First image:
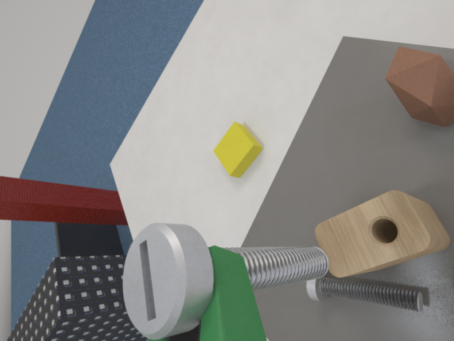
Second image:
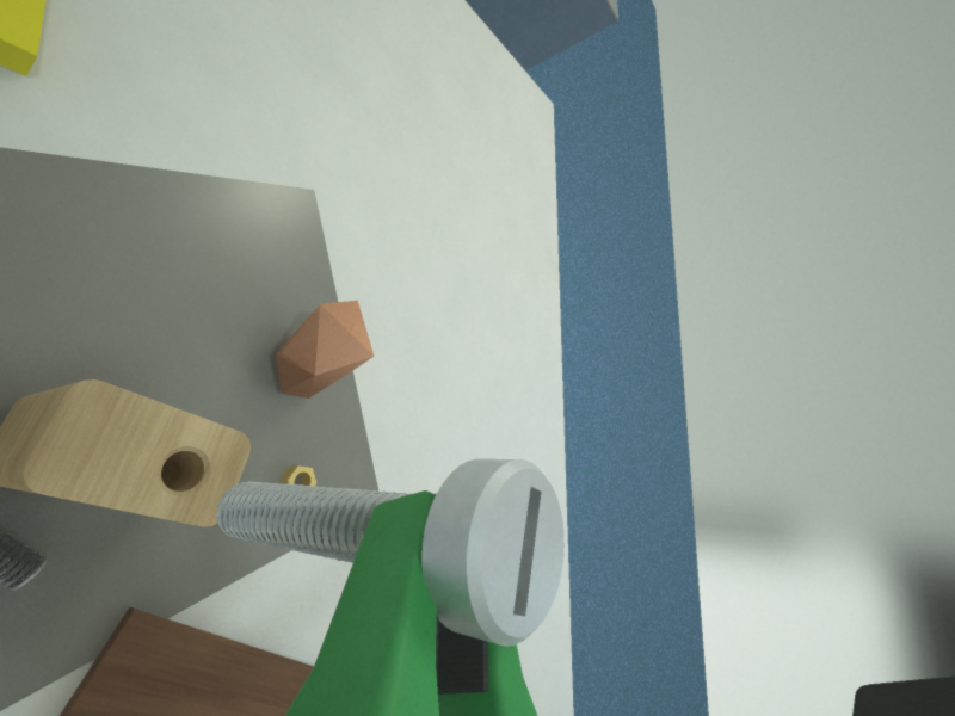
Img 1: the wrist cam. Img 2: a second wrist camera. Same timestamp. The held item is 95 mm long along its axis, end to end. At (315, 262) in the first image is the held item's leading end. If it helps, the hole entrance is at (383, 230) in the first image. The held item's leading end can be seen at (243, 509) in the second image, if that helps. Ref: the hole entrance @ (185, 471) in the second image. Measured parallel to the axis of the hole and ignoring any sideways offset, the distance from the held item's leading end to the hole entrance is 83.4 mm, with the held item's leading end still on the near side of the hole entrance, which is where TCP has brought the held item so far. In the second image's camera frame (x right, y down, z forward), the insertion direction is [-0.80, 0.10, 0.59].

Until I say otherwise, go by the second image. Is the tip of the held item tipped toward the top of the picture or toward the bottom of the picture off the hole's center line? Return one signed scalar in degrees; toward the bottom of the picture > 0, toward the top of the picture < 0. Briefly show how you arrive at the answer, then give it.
Tip at (243, 509)
50 mm back along its center line: (356, 525)
If it were straight, that would be at (356, 525)
The difference has a component of 0.0 px toward the top of the picture
At about 4.65 px/mm, that's 0.0 / 4.65 = 0.0 mm
Its tail end leans asin(0.0 / 50) = 0° that way
Answer: 0
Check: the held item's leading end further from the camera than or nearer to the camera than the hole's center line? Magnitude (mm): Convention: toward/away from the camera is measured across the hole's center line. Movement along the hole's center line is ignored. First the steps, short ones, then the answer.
The second image: tip at (243, 509), hole at (185, 471)
The first image: tip at (315, 262), hole at (383, 230)
Let g be the gap along the axis, d the offset away from the second image's camera, and s the offset downward in the second image
s ≈ 10.8 mm
In the second image it looks 16.2 mm out along the axis: 0.39 g + 0.92 d - 0.05 s = 16.2
In the first image it looks 30.6 mm out along the axis: 0.28 g - 0.78 d - 0.56 s = 30.6
Solving: g = 83.3 mm, d = -17.1 mm
Answer: 17.1 mm nearer
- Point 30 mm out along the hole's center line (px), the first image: (368, 229)
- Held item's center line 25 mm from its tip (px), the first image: (287, 264)
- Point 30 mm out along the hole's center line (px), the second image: (219, 473)
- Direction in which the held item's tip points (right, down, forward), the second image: [-0.80, 0.10, 0.59]
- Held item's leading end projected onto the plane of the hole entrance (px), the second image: (132, 494)
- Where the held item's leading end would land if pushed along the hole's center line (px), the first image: (372, 256)
